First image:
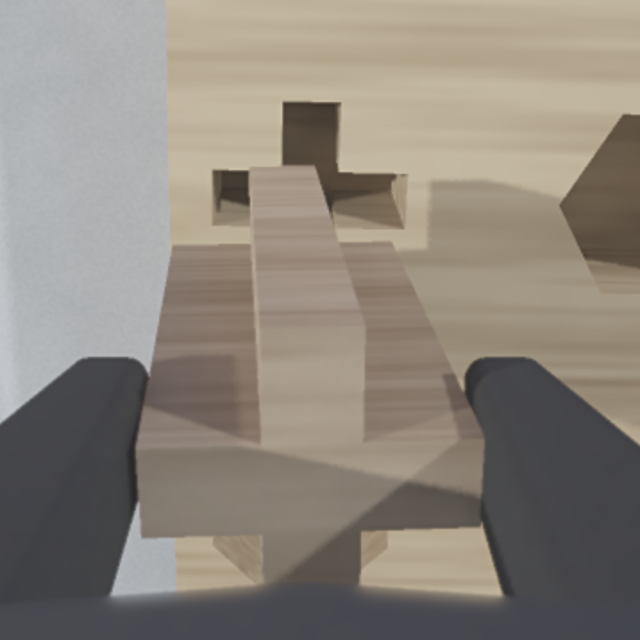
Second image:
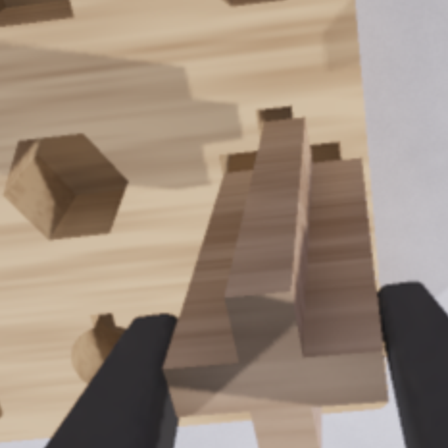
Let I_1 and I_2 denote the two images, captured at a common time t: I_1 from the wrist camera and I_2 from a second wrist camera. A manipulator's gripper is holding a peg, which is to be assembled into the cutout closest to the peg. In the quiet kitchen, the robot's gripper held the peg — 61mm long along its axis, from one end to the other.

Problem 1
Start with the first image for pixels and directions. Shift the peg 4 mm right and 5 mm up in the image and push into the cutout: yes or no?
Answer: No. Swing the peg's back end 2.7 degrees left, pivoting on its tip. Then make that move, and slide it straight in.
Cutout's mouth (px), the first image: (309,200)
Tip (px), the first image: (282,273)
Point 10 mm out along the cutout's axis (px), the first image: (310,216)
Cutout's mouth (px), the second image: (281,164)
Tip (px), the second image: (295,183)
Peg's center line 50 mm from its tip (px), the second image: (280,332)
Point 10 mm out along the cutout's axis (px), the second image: (280,182)
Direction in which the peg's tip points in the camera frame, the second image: [0.06, -0.41, 0.91]
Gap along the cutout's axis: 22 mm
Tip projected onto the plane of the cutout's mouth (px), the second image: (294,144)
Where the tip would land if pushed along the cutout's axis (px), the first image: (283,231)
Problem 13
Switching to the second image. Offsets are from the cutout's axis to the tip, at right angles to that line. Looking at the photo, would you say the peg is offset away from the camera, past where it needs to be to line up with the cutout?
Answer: No
